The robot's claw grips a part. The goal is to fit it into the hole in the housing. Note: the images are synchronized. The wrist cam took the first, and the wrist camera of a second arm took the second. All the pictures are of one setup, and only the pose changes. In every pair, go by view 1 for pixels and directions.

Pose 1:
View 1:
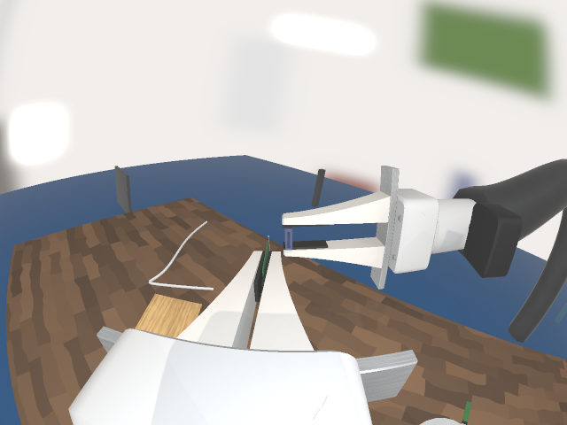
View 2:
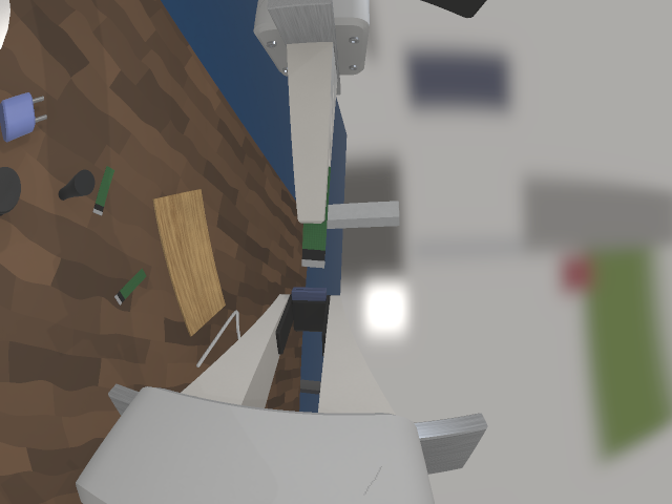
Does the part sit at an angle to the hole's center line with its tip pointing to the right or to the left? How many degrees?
2° left
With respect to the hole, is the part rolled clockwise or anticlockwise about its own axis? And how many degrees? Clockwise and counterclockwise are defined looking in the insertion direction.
1° clockwise
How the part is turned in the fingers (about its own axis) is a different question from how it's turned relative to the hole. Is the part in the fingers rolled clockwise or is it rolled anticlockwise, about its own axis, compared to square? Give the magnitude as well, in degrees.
0°
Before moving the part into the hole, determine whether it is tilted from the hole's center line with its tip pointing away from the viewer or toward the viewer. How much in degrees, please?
4° away
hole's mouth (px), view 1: (288, 240)
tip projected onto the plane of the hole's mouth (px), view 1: (269, 239)

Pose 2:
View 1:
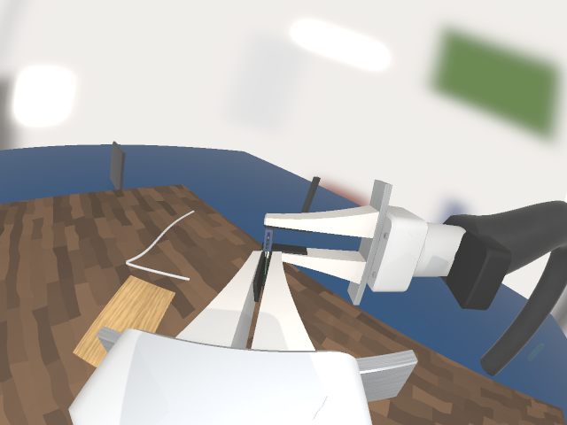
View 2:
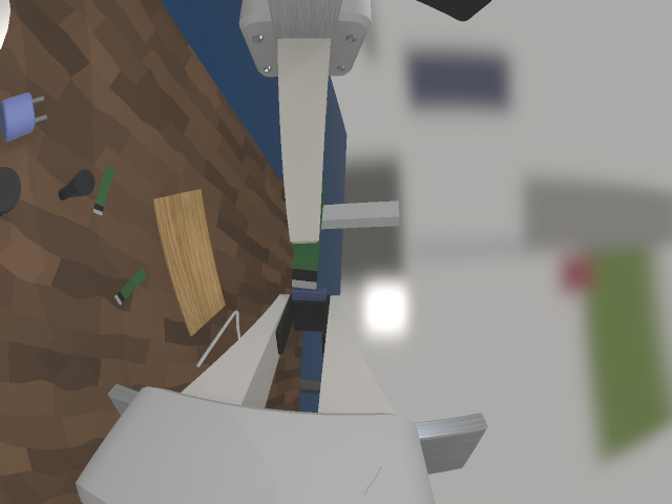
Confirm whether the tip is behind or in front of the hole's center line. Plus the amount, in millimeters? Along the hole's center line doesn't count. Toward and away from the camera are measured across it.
2.5 mm behind
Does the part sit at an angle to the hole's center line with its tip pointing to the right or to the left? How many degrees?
3° left
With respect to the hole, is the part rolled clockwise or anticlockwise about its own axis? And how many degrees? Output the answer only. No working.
0°
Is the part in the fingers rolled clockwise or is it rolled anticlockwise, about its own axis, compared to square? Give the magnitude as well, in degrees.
8° clockwise
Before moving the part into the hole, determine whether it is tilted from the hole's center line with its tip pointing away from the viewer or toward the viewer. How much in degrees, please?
6° away
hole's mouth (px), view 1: (267, 241)
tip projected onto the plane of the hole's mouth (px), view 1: (267, 244)
